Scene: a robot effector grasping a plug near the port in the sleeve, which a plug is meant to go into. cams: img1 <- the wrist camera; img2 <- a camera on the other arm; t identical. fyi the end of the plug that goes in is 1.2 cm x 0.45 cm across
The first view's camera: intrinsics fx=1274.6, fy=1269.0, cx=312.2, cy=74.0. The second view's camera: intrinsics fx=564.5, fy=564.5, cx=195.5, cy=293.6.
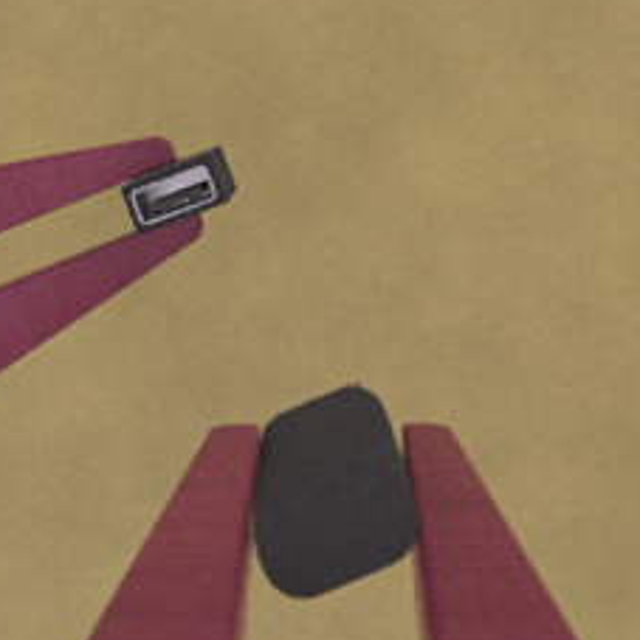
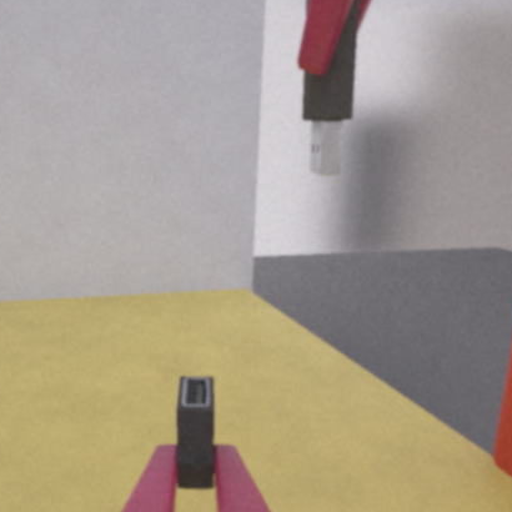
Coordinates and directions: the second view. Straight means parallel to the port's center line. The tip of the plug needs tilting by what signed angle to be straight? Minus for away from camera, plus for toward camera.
-2.3°
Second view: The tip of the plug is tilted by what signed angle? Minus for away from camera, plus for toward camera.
+2.3°
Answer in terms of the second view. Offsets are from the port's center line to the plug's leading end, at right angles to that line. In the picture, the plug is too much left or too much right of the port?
Too much right
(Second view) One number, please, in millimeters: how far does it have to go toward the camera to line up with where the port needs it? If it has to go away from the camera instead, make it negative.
+19 mm
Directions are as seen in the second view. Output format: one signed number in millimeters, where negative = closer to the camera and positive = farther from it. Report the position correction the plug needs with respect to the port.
-19
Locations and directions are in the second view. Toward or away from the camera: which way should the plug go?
Toward the camera
